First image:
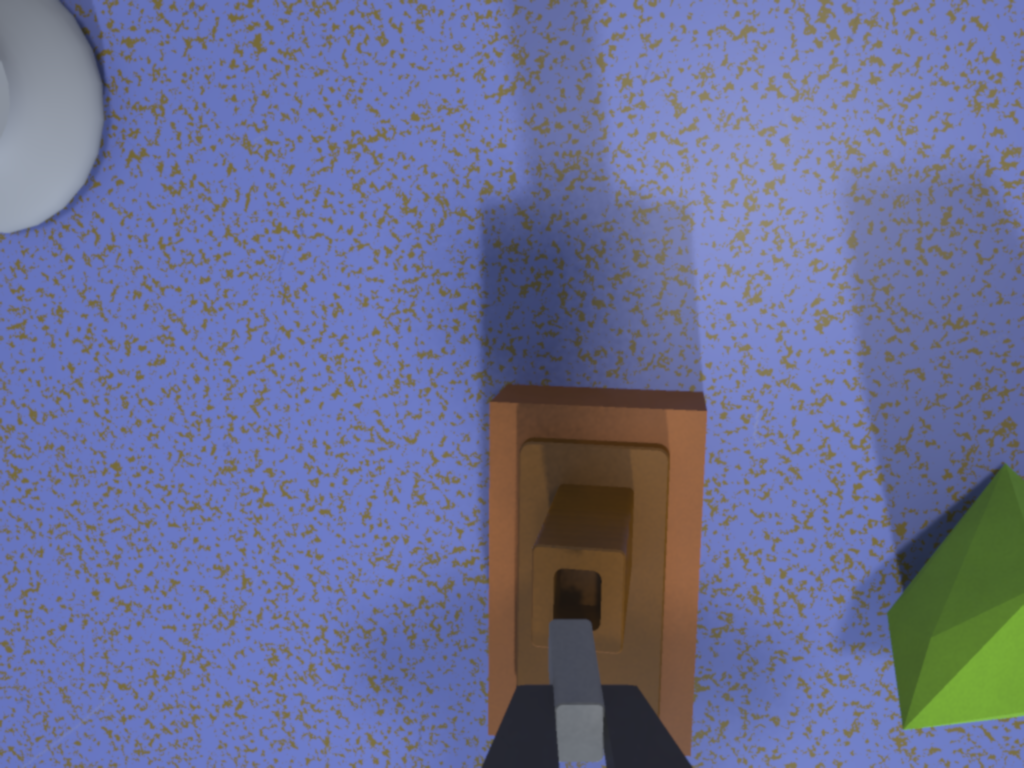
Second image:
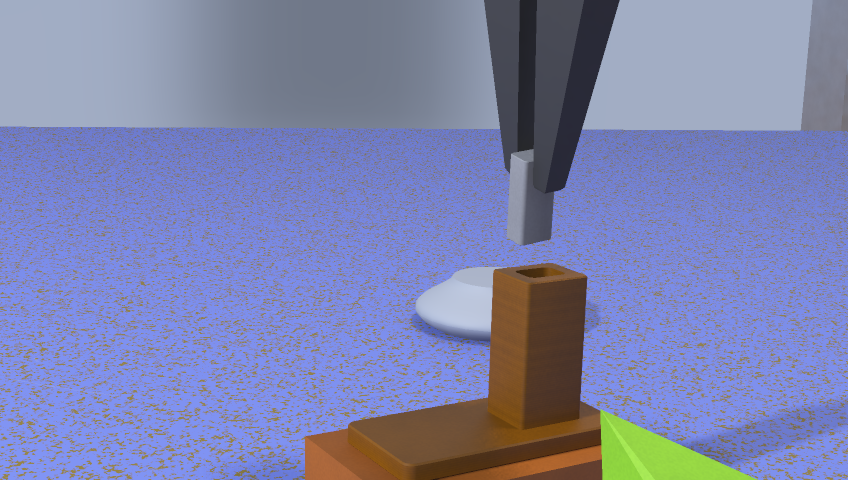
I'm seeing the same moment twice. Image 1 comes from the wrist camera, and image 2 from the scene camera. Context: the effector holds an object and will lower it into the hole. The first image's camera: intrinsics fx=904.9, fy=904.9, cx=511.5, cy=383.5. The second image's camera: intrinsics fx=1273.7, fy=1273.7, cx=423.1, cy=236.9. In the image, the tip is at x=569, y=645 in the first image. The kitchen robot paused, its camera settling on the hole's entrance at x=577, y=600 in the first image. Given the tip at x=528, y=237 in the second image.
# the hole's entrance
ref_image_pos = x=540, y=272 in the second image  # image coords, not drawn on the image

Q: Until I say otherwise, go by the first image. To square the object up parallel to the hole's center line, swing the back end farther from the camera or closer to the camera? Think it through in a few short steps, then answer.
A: If it were straight, the object would be seen about 27° from end-on
It's seen about 32° from end-on
Its back end leans 32 - 27 = 5° farther from the camera, so its tip points closer to the camera
Answer: Closer
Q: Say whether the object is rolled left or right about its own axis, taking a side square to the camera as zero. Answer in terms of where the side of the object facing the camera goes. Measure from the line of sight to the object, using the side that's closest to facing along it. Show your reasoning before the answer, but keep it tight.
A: Across its tip, its midline runs from x=548, y=645 to x=590, y=645
Square to the camera, that would run from x=548, y=647 to x=590, y=643
So it's rolled about 7° right
Answer: Right
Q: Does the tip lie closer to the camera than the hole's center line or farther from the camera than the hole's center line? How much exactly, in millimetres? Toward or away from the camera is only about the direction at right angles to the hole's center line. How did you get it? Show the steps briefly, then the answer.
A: The first image: tip at x=569, y=645, hole at x=577, y=600
The second image: tip at x=528, y=237, hole at x=540, y=272
Let g be the gap along the axis, d the offset away from the first image's camera, and s the offset to the right in the first image
s ≈ 0.7 mm
In the first image it looks 8.6 mm out along the axis: 0.41 g + 0.91 d = 8.6
In the second image it looks 10.0 mm out along the axis: 0.97 g - 0.1 d - 0.22 s = 10.0
Solving: g = 10.9 mm, d = 4.5 mm
Answer: Farther, 4.5 mm
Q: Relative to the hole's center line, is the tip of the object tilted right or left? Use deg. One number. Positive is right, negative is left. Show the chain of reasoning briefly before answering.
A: Tip at x=569, y=645
20 mm back along its center line: x=576, y=710
If it were straight, that would be at x=557, y=698
The difference has a component of 22.2 px right
At about 5.92 px/mm, that's 22.2 / 5.92 = 3.8 mm
Its back end leans asin(3.8 / 20) = 11° that way, so its tip points left
Answer: -11
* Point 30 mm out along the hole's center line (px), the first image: x=559, y=670
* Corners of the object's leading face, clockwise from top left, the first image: x=548, y=618, x=591, y=618, x=590, y=671, x=548, y=671
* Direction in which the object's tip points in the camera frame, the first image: [0.00, -0.28, 0.96]
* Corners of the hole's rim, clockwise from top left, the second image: x=512, y=271, x=548, y=266, x=567, y=273, x=531, y=278
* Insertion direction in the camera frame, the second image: [-0.03, 0.98, 0.21]
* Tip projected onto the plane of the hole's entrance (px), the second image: x=527, y=273
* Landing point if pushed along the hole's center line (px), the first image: x=575, y=621
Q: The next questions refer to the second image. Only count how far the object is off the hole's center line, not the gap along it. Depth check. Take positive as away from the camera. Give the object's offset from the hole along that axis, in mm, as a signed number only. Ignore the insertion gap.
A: -2.5
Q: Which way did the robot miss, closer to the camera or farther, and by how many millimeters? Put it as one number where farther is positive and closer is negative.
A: -2.5 mm
